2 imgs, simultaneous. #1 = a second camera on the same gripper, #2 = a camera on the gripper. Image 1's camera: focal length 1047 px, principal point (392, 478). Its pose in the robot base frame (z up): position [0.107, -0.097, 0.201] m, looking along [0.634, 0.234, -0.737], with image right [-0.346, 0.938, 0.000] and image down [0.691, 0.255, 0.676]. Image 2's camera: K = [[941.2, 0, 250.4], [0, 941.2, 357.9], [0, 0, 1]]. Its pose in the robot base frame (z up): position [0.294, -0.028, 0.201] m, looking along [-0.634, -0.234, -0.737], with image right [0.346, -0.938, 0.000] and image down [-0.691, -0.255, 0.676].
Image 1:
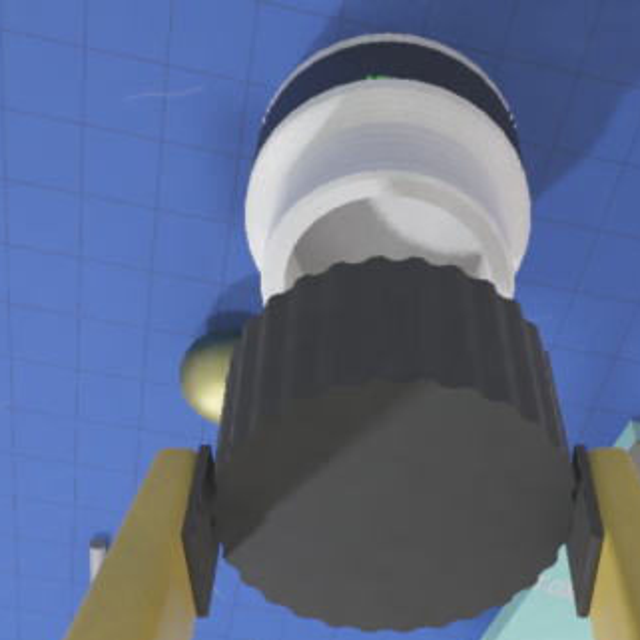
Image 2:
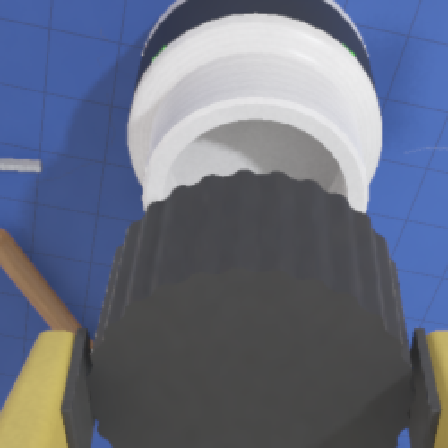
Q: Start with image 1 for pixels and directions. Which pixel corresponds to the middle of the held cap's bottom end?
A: (389, 394)
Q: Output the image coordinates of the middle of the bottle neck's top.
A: (387, 291)
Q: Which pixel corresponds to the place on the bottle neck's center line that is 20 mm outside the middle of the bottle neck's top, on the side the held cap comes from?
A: (387, 360)
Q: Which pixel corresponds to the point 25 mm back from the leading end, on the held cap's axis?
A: (393, 514)
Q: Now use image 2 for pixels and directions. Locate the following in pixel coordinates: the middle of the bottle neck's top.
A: (255, 203)
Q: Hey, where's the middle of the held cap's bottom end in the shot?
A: (253, 297)
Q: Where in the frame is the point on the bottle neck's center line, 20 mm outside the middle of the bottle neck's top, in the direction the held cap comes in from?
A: (255, 265)
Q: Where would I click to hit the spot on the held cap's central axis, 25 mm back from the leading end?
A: (249, 397)
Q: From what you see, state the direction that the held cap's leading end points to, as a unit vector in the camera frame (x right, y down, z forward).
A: [0.03, -0.65, 0.76]
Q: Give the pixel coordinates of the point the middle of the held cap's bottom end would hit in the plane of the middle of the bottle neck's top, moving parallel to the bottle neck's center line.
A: (253, 203)
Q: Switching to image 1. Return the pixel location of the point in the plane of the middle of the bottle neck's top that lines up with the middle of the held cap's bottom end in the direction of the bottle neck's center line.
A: (389, 291)
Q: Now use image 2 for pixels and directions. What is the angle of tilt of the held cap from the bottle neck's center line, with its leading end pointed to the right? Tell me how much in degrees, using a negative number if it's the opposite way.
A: 1
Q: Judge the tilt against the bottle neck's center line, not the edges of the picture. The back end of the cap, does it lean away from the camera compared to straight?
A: No
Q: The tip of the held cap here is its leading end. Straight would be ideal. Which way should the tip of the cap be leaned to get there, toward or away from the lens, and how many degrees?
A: Toward the lens, 2°
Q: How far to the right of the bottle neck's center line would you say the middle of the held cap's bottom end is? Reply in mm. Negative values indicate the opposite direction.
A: 0
